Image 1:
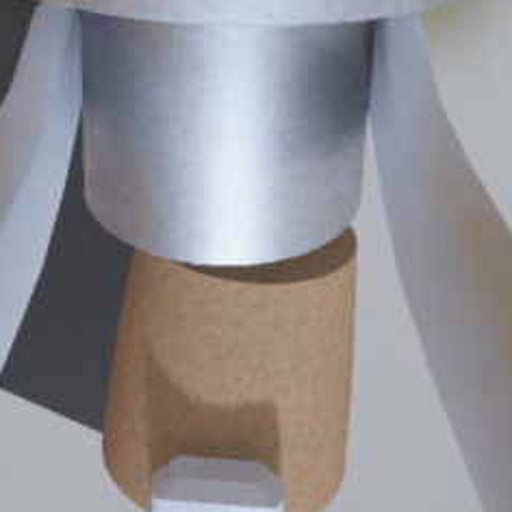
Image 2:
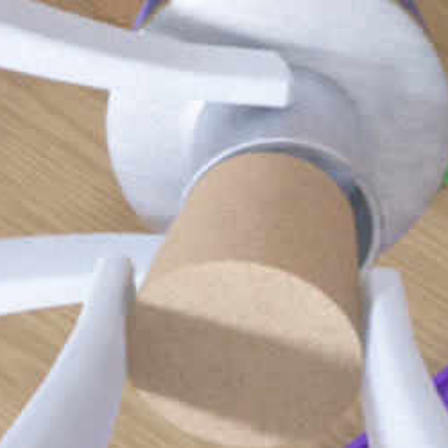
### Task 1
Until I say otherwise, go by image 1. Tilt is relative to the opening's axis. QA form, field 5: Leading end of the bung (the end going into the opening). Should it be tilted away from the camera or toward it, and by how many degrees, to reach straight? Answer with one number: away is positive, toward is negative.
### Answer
-6°
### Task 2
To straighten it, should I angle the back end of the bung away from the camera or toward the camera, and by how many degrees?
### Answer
Away from the camera, 6 degrees
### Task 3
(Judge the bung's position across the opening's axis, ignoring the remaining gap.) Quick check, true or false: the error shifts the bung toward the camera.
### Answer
True
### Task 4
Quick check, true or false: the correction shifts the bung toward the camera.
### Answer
False
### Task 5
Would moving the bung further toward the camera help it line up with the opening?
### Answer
No
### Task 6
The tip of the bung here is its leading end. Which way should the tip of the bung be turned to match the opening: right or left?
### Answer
Left
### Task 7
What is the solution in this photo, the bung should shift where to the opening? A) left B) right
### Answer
A
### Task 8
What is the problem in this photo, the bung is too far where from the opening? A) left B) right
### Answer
B
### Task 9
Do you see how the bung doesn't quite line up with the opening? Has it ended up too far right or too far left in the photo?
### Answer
It's ended up too far right.
